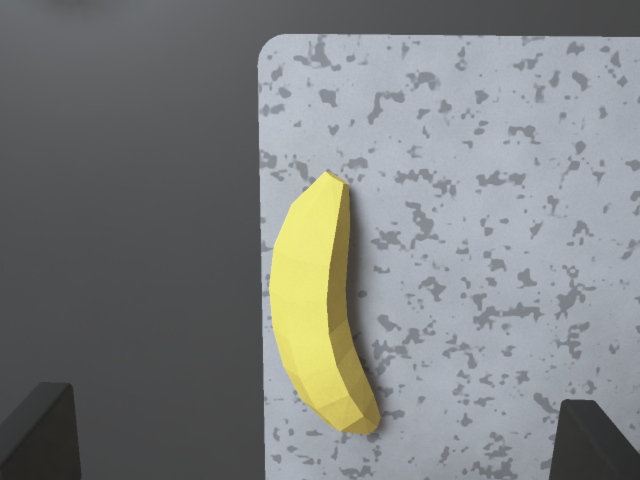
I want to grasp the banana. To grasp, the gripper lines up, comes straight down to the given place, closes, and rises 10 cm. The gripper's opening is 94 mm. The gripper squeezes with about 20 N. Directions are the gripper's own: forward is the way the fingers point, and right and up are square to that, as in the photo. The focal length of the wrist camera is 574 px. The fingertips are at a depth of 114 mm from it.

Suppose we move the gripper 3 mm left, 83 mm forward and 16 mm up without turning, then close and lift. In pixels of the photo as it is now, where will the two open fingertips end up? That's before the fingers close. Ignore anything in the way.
[170, 241] and [454, 250]

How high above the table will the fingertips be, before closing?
31 mm

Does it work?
No.

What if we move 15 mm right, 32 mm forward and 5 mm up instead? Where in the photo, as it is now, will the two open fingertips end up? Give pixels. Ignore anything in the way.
[191, 341] and [568, 353]

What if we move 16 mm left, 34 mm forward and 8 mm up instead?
[65, 322] and [440, 334]
